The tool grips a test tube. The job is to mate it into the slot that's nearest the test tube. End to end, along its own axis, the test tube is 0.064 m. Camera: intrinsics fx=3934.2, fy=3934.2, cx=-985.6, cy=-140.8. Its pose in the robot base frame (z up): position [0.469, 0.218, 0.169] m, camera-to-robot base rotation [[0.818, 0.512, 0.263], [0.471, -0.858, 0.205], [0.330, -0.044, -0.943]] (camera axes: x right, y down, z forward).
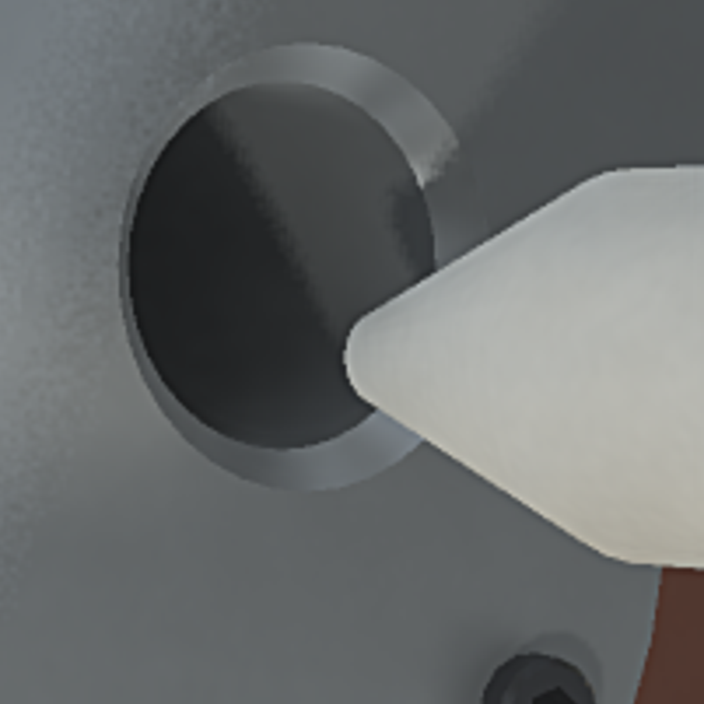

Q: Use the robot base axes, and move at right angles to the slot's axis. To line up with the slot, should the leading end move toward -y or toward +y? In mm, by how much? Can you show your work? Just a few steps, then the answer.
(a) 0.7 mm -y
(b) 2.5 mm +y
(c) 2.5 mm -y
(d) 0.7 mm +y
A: Move toward the bottom of the picture ≈ -3.3 mm, along [0.41, -0.91, 0.00]
Move further from the camera ≈ -1.2 mm, along [0.91, 0.41, 0.00]
y: -3.3 × -0.91 + -1.2 × 0.41 = 2.5 mm
=> b

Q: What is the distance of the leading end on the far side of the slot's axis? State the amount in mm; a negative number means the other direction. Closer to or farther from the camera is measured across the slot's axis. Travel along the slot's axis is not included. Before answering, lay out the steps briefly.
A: Leading end at (379, 358), slot at (308, 266)
Gap along the axis ≈ 3.1 mm
Pushed straight in, it lands at (328, 352)
Its miss has a component of 26.3 px further from the camera
Scale that way ≈ 21.13 px/mm
Offset = 26.3 / 21.13 = 1.2 mm
=> +1.2

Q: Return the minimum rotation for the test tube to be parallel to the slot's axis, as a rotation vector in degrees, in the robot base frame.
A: [6, -5, 0]

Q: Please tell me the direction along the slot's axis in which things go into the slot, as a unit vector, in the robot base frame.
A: [0.00, 0.00, -1.00]

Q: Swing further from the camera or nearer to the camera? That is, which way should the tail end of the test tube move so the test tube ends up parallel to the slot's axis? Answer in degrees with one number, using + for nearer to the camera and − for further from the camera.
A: +7

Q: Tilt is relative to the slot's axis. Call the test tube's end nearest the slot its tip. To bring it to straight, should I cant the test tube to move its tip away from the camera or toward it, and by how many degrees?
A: Tip away from the camera, 7°

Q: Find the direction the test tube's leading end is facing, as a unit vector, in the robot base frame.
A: [-0.08, -0.11, -0.99]

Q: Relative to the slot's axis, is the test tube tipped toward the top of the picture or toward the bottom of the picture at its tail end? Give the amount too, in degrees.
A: 4° up

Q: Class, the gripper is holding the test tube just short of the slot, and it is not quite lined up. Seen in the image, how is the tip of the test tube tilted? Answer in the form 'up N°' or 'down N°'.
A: down 4°

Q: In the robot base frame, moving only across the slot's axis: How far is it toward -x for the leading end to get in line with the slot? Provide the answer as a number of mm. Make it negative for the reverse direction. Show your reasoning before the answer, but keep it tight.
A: Move toward the bottom of the picture ≈ -3.3 mm, along [0.41, -0.91, 0.00]
Move further from the camera ≈ -1.2 mm, along [0.91, 0.41, 0.00]
x: -3.3 × 0.41 + -1.2 × 0.91 = -2.4 mm
=> +2.4

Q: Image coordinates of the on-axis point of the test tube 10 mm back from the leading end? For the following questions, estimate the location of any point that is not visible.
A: (584, 363)

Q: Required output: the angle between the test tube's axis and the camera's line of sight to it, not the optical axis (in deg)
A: 45
